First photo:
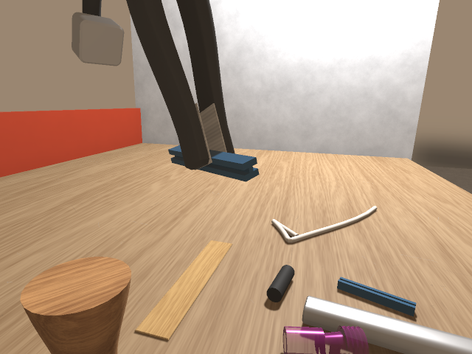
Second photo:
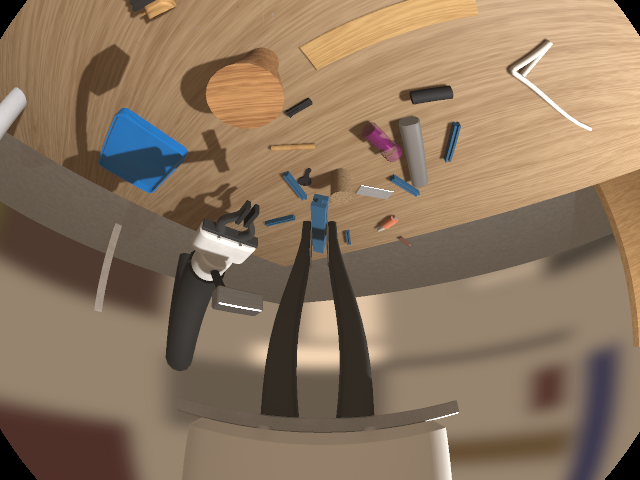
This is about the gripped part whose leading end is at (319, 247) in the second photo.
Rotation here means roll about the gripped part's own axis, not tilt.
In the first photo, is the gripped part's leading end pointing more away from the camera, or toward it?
toward

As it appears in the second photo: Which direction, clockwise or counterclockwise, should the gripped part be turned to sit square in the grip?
counterclockwise
